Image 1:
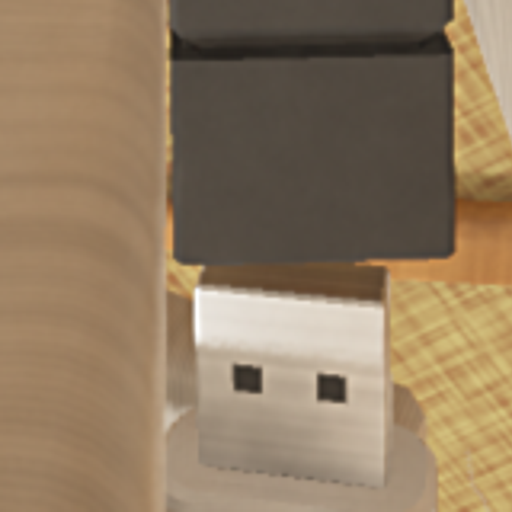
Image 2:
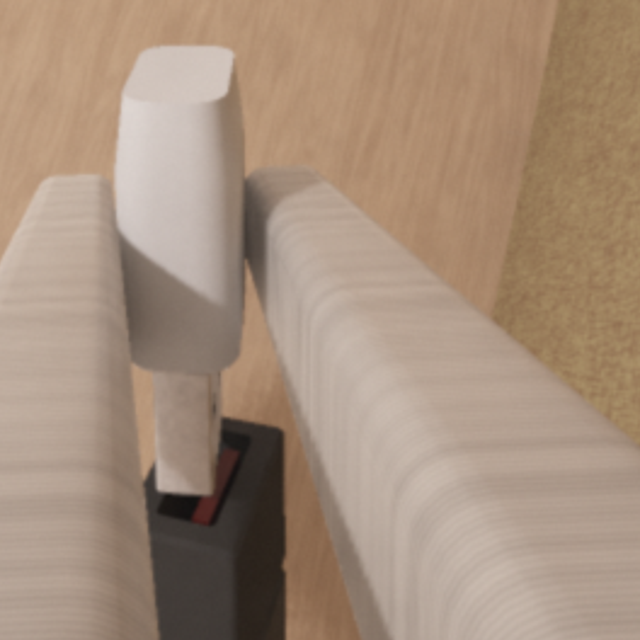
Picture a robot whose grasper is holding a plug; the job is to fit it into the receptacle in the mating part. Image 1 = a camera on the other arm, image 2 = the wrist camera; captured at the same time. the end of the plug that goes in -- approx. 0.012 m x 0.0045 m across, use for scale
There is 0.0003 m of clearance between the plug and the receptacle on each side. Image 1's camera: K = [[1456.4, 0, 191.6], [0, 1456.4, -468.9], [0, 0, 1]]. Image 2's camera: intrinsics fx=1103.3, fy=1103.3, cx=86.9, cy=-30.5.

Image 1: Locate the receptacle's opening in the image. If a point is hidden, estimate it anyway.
(308, 223)
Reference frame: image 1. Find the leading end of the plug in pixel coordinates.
(292, 275)
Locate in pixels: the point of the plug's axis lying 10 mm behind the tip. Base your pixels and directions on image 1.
(295, 425)
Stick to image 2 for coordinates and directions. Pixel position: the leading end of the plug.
(191, 448)
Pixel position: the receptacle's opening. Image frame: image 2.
(206, 472)
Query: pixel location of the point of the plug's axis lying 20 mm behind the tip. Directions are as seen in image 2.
(185, 227)
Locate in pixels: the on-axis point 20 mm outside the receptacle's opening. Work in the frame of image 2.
(201, 256)
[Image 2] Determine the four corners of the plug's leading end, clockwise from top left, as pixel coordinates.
(172, 405), (222, 408), (213, 498), (156, 493)
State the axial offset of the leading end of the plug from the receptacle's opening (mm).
3 mm
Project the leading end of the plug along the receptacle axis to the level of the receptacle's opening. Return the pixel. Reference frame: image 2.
(192, 478)
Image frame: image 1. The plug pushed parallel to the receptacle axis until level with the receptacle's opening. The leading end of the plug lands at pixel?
(292, 231)
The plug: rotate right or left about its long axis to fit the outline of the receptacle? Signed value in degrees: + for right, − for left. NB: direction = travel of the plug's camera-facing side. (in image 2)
-12
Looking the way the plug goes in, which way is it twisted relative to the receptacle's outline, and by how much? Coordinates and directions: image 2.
Counterclockwise, 12°
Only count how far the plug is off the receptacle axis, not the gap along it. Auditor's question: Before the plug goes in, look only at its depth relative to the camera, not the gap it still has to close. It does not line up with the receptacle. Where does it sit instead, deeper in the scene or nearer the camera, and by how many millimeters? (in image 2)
Nearer the camera, 1 mm
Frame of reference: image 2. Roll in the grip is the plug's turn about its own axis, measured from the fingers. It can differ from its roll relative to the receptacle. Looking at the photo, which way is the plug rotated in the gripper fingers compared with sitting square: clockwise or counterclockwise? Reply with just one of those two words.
clockwise
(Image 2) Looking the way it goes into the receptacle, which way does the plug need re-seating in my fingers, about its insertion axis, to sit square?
Counterclockwise
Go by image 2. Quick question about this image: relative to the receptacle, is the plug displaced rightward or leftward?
It's displaced leftward.
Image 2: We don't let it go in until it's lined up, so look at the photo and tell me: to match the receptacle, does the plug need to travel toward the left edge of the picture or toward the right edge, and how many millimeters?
Toward the right edge, 1 mm
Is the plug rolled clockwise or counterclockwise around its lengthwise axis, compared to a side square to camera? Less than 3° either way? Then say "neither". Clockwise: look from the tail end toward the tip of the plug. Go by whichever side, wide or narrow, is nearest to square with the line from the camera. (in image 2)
clockwise
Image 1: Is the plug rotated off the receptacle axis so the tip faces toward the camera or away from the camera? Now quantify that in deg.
0°
